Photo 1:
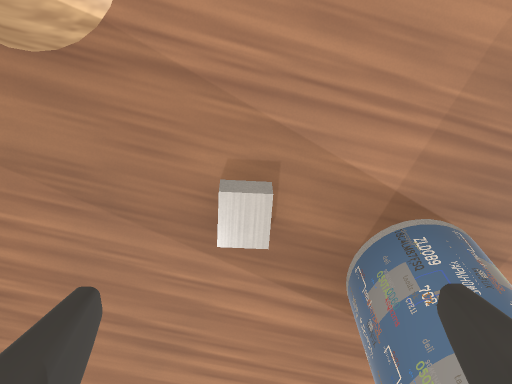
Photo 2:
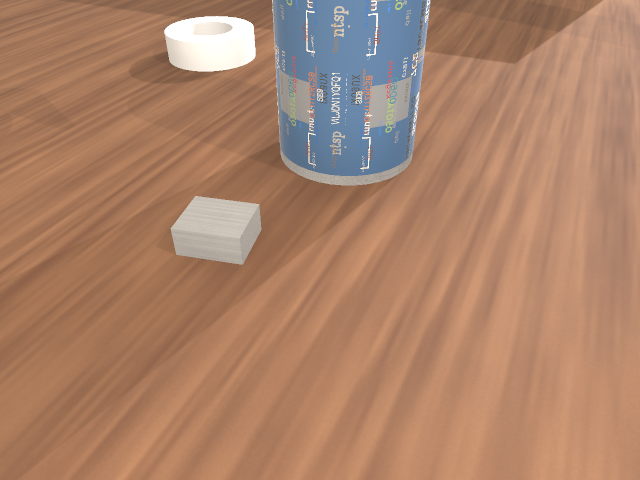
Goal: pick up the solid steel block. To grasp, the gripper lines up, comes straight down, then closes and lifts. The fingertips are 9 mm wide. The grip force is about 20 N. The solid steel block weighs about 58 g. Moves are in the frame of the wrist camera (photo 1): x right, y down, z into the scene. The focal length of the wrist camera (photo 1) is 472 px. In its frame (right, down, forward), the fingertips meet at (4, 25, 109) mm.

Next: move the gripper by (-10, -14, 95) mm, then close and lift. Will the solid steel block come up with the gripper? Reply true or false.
true

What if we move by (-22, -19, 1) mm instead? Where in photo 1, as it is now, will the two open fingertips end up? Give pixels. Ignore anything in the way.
(8, 220) and (342, 218)
